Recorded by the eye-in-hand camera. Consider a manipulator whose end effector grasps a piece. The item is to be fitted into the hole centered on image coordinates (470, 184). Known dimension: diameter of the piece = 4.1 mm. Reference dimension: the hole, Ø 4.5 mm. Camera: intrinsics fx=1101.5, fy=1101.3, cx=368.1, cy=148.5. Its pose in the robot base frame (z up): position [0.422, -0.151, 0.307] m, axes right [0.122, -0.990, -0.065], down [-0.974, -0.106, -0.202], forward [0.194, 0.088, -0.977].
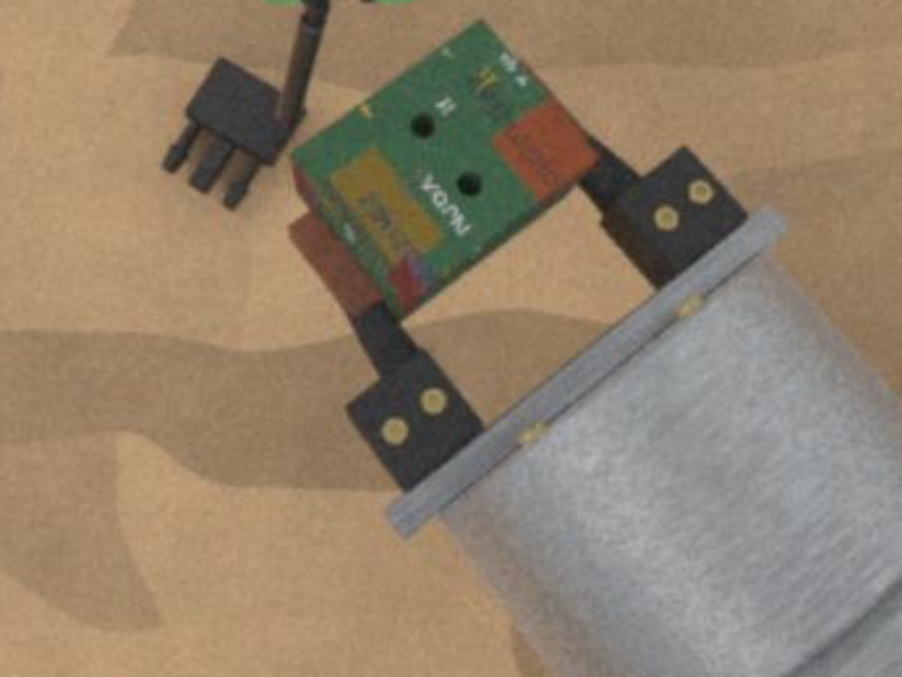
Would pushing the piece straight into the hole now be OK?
No. Swing the piece's back end 8 deg to the left and 12 deg toward the viewer, pivoting on its leading end. Shift the piece 32.0 mm to the right and 8.2 mm toward the viewer. Then push it straight in.
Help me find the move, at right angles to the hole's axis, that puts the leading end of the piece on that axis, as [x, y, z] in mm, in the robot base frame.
[-7.7, -32.1, -1.7]
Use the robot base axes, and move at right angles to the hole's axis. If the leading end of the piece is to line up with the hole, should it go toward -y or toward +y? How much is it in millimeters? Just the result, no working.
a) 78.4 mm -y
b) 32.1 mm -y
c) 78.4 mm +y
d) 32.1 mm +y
b
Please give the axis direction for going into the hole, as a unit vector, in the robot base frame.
[-0.09, 0.08, -0.99]
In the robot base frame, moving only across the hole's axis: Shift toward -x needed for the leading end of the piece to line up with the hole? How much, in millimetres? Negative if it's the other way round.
7.7
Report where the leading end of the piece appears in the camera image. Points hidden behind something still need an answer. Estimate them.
(287, 117)
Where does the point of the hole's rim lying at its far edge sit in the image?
(471, 171)
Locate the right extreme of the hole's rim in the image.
(483, 185)
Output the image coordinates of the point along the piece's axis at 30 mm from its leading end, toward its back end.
(313, 18)
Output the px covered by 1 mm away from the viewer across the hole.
5.7
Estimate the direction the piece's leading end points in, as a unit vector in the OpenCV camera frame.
[-0.19, 0.46, 0.87]
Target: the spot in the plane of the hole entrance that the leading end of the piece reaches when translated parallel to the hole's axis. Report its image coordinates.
(288, 118)
